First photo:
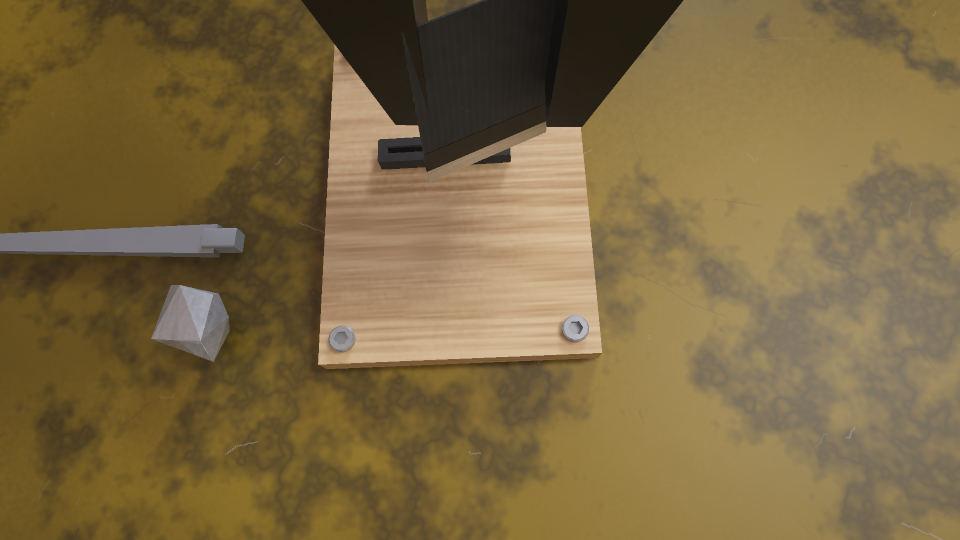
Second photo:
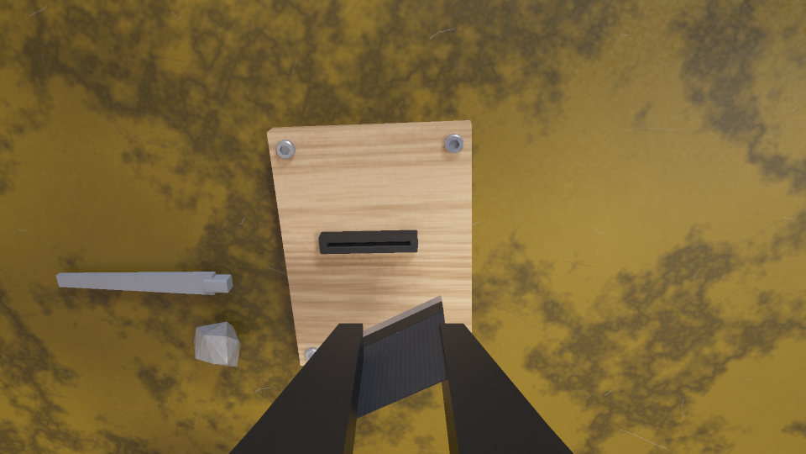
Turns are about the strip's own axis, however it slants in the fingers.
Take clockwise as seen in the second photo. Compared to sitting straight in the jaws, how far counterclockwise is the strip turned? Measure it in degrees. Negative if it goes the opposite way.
27
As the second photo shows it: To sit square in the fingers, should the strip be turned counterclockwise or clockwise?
Clockwise
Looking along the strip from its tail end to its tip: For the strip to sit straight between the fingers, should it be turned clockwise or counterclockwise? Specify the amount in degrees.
Clockwise, 27 degrees
